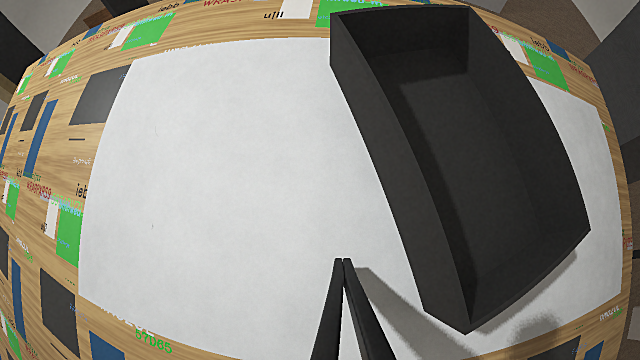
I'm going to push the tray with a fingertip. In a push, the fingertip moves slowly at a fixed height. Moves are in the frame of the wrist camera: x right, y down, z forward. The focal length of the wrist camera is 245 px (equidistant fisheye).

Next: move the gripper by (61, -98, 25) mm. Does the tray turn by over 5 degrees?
Yes
